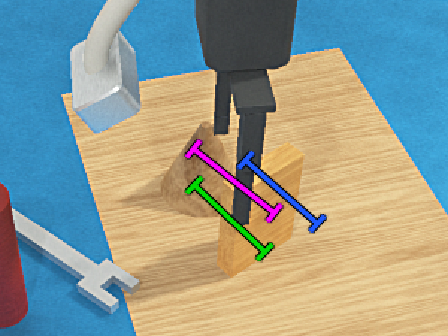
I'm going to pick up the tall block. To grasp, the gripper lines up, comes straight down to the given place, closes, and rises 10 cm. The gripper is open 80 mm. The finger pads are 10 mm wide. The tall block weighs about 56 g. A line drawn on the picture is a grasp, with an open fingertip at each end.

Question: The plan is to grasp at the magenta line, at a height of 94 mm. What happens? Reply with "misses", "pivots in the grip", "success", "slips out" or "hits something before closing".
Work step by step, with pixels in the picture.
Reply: Open fingertips: (193, 149) and (274, 212)
Way in: clear.
Between the pads: nothing. They close 6 mm short of it.
Answer: misses
